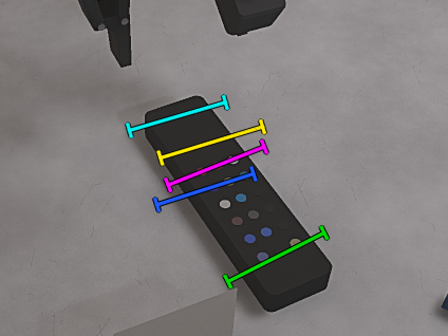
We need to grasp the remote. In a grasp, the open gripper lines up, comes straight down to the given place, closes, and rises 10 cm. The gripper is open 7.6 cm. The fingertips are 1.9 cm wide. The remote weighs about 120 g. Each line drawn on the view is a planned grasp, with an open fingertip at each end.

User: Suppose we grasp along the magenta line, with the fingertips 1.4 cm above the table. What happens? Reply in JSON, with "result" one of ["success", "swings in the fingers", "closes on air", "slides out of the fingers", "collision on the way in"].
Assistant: {"result": "success"}
